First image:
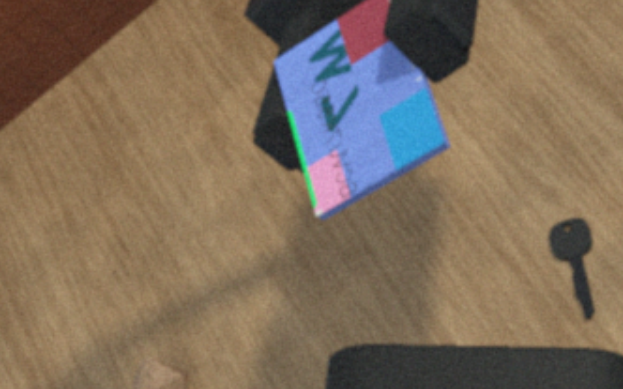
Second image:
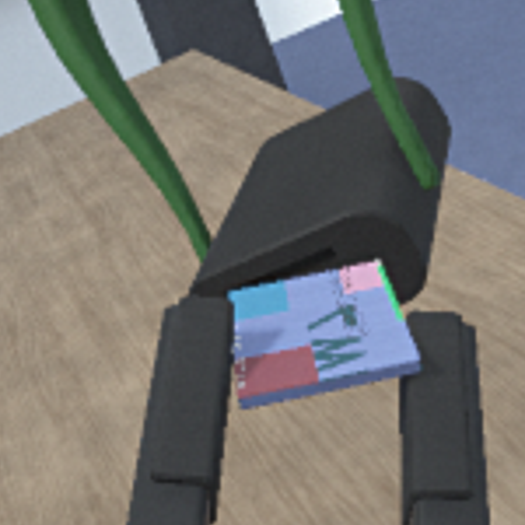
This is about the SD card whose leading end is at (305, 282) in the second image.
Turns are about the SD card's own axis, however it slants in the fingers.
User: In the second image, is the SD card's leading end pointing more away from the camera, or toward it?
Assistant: away

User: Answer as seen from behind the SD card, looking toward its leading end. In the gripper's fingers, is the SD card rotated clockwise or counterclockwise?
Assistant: counterclockwise
